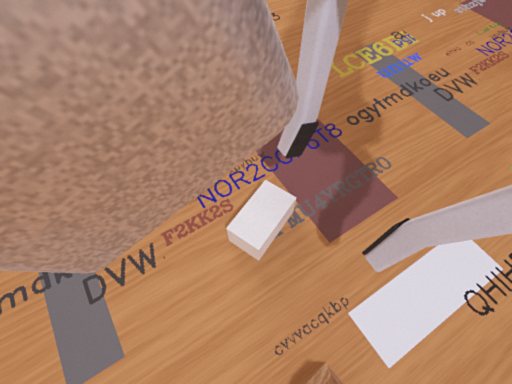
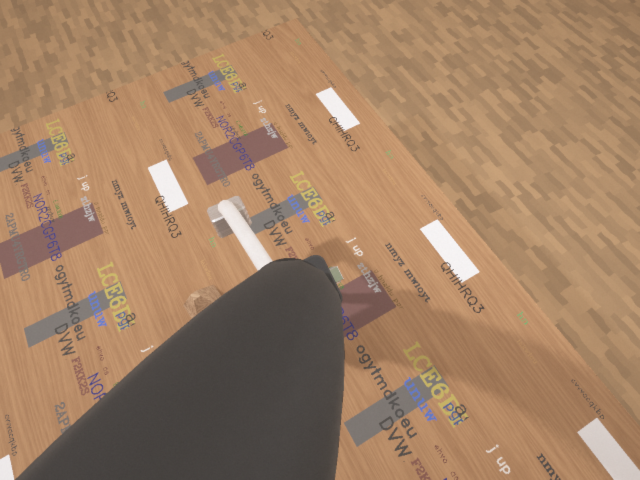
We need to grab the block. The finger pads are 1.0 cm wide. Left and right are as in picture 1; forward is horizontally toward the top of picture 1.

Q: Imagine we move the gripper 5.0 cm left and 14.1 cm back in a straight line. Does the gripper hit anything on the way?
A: Yes.
